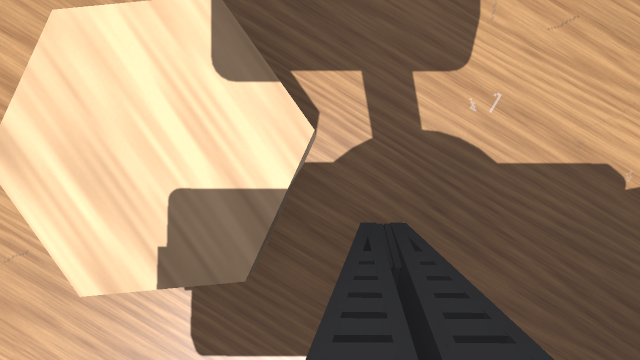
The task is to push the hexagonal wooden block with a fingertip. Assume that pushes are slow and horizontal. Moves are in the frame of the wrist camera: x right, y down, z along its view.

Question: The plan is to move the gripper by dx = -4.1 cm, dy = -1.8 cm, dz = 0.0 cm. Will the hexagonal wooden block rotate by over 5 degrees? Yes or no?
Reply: No
